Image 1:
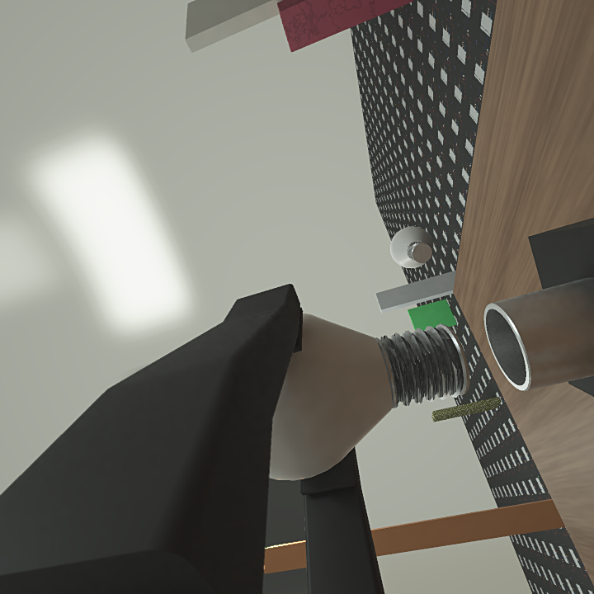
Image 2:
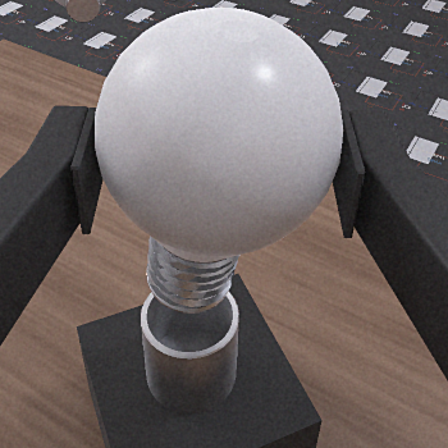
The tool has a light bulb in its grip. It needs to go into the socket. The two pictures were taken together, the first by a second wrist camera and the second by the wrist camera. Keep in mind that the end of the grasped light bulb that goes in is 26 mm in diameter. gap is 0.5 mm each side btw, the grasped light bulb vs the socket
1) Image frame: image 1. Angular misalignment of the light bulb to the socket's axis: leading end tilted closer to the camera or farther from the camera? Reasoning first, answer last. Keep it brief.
If it were straight, the light bulb would be seen about 79° from end-on
It's seen about 70° from end-on
Its tail end leans 79 - 70 = 9° closer to the camera, so its leading end points farther from the camera
Answer: Farther
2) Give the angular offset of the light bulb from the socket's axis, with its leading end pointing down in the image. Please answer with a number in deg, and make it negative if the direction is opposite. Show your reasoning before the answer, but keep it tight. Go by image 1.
Leading end at [452, 358]
50 mm back along its center line: [314, 385]
If it were straight, that would be at [318, 391]
The difference has a component of 6.2 px up in the image
At about 2.81 px/mm, that's 6.2 / 2.81 = 2.2 mm
Its tail end leans asin(2.2 / 50) = 3° that way, so its leading end points down in the image
Answer: 3
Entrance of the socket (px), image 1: [504, 346]
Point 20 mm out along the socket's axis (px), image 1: [445, 360]
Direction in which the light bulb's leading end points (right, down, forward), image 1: [0.98, -0.20, -0.02]
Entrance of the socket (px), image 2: [189, 313]
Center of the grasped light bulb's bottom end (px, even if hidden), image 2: [188, 276]
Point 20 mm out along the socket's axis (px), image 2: [188, 271]
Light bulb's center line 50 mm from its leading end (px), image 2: [212, 159]
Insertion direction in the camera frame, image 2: [-0.01, 0.80, 0.60]
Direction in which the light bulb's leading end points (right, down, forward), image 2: [-0.15, 0.73, 0.67]
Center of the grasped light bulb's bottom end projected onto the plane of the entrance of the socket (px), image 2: [189, 312]
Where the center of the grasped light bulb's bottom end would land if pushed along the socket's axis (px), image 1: [503, 346]
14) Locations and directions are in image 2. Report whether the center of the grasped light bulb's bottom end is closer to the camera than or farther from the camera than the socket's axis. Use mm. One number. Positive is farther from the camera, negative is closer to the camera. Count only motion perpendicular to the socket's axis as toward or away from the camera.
0.4
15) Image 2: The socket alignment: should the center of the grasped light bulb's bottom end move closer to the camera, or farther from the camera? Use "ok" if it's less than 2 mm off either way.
ok
